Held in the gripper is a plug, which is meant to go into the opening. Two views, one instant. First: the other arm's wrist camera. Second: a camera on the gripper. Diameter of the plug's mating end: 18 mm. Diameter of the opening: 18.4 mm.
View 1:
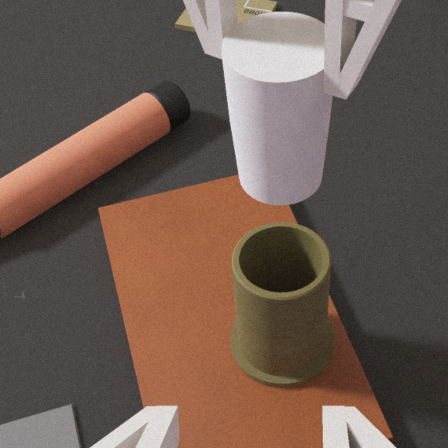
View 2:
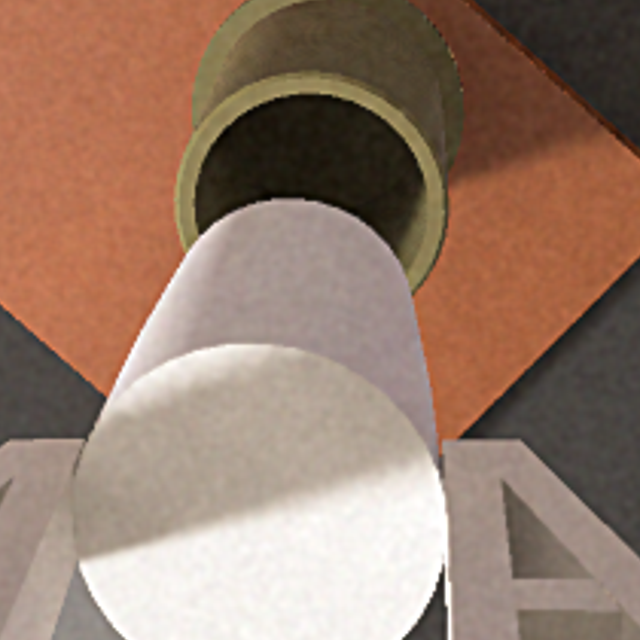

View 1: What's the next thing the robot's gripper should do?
It's lined up and straight, so slide it straight in.
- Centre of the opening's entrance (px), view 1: (281, 258)
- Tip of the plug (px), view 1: (280, 174)
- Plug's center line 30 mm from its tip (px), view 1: (278, 47)
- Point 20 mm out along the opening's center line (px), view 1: (280, 195)
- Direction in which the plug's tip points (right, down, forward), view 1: [0.06, 0.65, 0.76]
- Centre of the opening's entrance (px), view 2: (310, 207)
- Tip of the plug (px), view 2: (291, 316)
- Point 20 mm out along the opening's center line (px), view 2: (296, 290)
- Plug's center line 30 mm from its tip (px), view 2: (257, 518)
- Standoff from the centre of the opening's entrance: 25.7 mm
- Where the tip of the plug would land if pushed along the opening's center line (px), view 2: (310, 205)
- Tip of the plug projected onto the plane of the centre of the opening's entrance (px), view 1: (281, 257)
